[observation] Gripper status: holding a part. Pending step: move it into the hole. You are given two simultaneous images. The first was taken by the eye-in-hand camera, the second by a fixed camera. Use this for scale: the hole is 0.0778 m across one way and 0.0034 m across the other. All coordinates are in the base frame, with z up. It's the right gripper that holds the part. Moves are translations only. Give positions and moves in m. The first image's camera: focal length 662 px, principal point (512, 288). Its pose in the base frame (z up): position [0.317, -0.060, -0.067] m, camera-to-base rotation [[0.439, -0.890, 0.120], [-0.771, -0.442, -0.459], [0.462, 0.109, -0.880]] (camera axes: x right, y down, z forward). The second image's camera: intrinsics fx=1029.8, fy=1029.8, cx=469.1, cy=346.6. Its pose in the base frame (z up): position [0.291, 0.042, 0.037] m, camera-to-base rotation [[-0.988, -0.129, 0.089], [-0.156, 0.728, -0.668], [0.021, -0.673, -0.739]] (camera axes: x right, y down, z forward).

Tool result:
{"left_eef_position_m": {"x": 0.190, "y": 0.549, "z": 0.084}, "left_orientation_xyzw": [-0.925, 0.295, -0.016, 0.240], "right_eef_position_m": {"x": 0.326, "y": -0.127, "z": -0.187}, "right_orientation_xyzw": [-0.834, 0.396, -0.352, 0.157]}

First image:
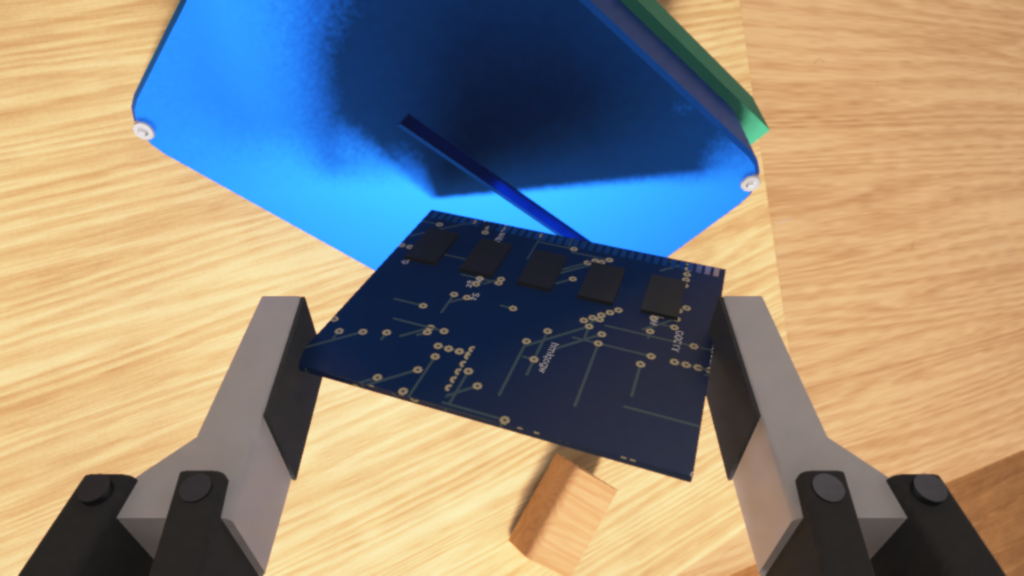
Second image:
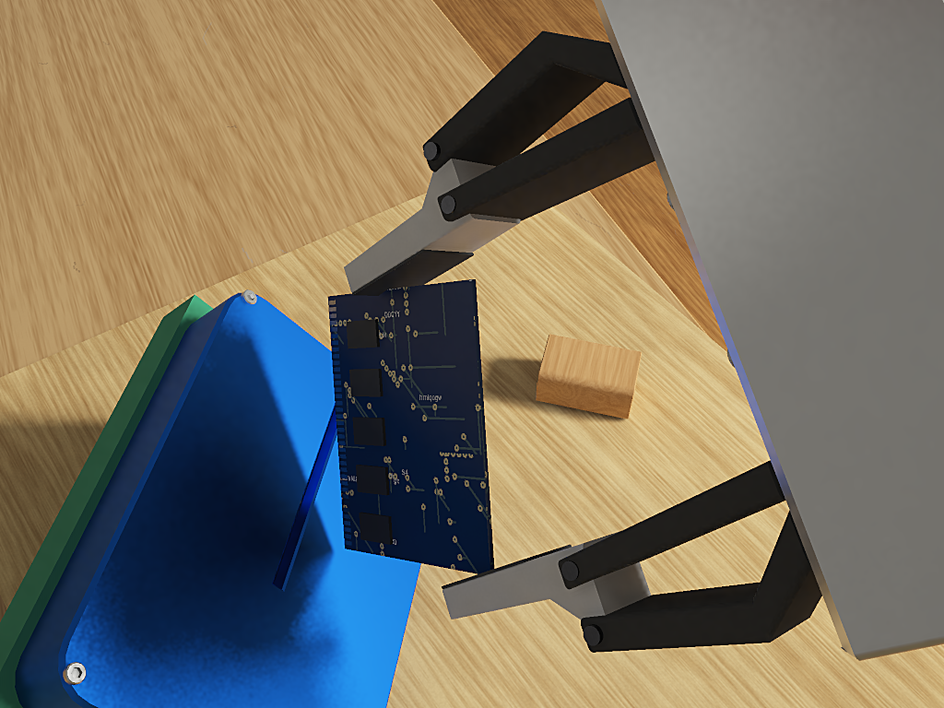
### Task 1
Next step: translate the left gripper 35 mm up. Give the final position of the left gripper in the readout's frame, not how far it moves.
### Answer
{"x": 0.190, "y": 0.549, "z": 0.119}
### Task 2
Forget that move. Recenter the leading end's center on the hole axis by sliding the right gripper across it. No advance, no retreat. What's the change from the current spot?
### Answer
{"x": -0.006, "y": 0.008, "z": -0.006}
